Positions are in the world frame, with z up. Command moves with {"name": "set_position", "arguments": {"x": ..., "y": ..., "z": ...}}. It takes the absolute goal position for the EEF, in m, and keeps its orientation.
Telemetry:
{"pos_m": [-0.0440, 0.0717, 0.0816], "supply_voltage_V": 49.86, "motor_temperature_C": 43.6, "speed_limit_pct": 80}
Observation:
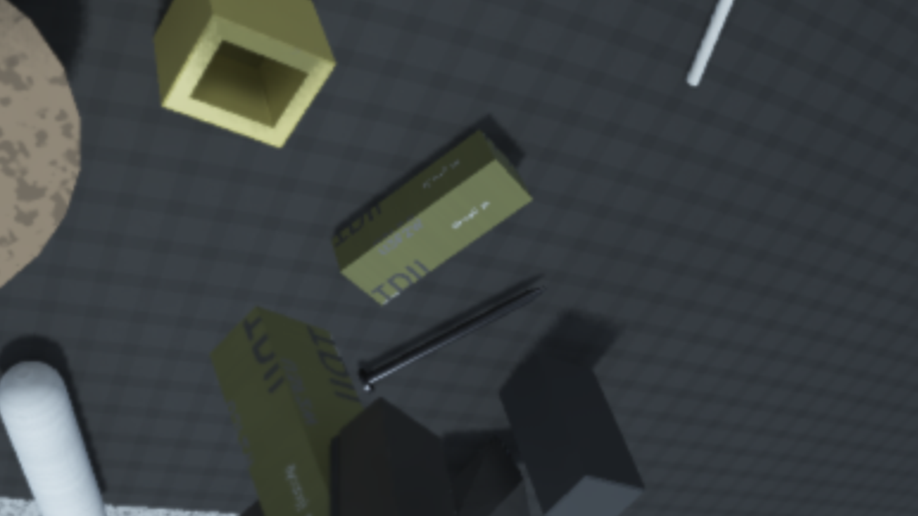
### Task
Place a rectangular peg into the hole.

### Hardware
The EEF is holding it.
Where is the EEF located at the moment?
[-0.0440, 0.0717, 0.0816]
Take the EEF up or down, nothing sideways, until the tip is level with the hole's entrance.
{"name": "set_position", "arguments": {"x": -0.0440, "y": 0.0717, "z": 0.0366}}
